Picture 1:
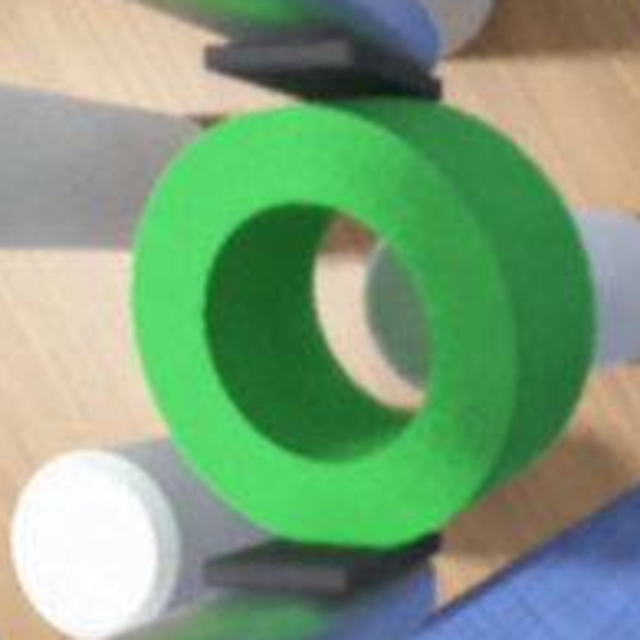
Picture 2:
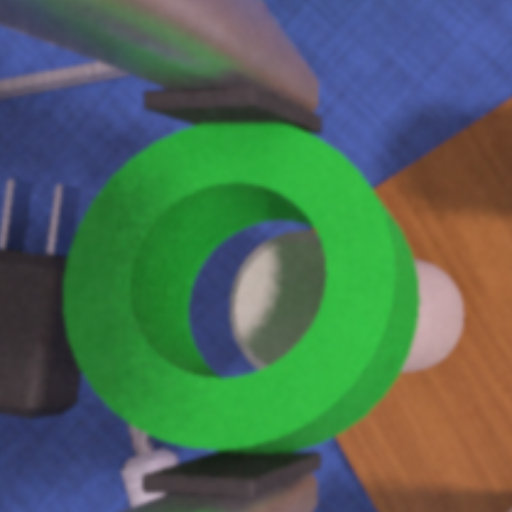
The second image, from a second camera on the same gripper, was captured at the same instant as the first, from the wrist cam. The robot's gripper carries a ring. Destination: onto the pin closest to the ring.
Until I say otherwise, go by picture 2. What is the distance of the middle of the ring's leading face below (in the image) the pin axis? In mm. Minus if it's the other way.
0
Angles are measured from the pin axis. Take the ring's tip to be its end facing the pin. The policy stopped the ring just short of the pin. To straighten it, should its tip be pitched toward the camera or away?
Its tip should be pitched toward the camera.
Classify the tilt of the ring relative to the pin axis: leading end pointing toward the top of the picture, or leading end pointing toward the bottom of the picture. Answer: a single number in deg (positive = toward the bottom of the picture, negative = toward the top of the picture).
10
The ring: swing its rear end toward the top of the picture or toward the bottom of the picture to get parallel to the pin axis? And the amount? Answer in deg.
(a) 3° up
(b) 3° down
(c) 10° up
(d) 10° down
d
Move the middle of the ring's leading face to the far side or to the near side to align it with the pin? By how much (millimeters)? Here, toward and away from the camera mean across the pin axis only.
0 mm
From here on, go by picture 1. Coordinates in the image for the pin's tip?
(450, 298)
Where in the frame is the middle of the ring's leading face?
(415, 300)
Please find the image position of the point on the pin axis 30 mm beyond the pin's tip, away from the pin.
(306, 306)
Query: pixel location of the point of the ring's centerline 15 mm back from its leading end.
(330, 329)
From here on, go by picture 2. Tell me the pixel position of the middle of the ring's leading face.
(274, 304)
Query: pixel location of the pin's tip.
(296, 307)
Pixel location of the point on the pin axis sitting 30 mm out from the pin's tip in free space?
(194, 299)
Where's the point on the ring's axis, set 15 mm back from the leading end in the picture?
(235, 282)
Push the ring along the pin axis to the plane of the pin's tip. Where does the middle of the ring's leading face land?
(297, 306)
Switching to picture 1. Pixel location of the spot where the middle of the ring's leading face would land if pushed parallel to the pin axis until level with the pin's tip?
(448, 298)
